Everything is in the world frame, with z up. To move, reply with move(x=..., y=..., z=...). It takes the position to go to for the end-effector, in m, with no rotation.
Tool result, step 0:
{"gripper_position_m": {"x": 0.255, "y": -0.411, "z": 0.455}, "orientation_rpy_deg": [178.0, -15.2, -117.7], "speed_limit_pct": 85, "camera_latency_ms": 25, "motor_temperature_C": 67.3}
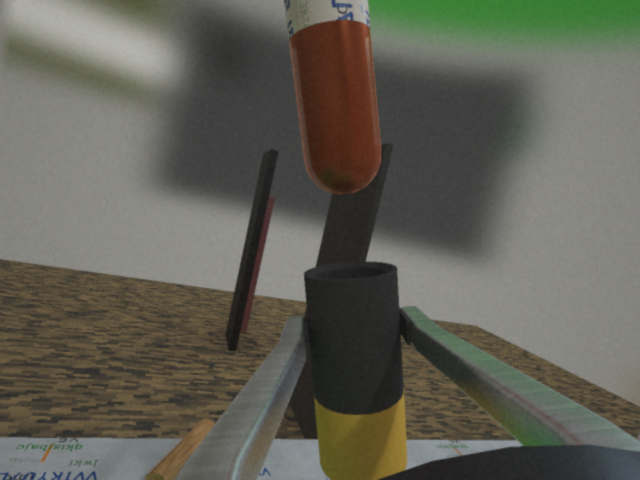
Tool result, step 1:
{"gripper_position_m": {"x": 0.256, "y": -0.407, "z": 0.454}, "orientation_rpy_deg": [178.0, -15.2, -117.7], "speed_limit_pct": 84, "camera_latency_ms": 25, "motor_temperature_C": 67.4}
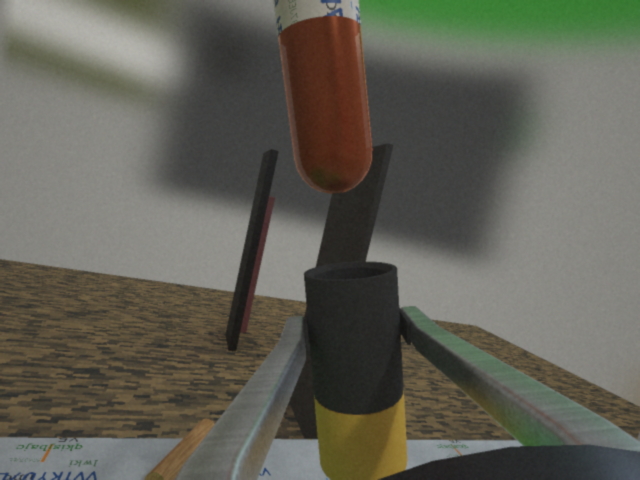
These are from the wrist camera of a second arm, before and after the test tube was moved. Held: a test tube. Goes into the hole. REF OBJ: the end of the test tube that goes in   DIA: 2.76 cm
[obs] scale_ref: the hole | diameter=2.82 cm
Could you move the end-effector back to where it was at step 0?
move(x=0.255, y=-0.411, z=0.455)
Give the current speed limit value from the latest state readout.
84%
